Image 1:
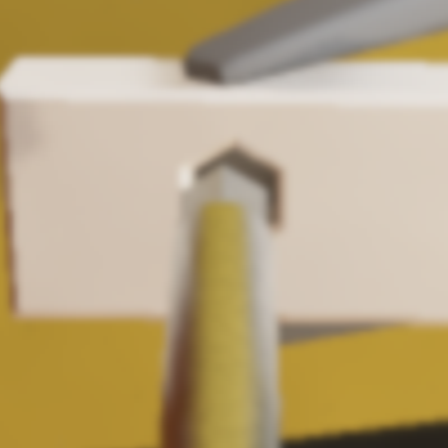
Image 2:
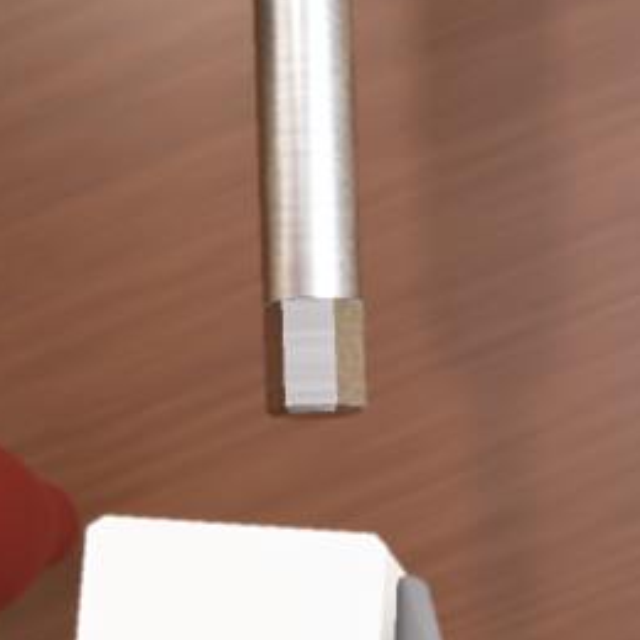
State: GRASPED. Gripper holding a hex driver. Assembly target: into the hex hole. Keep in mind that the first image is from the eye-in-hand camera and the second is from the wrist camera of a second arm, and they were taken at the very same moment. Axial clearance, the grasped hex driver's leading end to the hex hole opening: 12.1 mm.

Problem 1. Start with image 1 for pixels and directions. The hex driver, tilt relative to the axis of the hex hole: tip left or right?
left
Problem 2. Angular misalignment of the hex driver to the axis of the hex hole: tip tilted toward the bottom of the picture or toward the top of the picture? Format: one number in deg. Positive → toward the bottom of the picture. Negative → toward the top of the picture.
-6
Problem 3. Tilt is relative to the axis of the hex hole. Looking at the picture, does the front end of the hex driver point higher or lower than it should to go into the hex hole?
higher
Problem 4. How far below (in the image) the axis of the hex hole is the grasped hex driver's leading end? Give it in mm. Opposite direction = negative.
-1.5
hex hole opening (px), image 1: [233, 198]
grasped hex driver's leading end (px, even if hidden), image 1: [224, 213]
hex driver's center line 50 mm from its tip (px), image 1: [219, 440]
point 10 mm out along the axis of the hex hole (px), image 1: [225, 224]
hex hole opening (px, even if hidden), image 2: [289, 546]
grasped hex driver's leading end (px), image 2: [315, 415]
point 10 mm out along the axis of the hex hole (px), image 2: [298, 436]
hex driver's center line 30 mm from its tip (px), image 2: [305, 88]
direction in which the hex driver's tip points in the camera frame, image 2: [0.03, 1.00, -0.03]
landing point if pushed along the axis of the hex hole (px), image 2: [305, 547]
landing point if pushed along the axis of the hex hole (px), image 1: [232, 183]
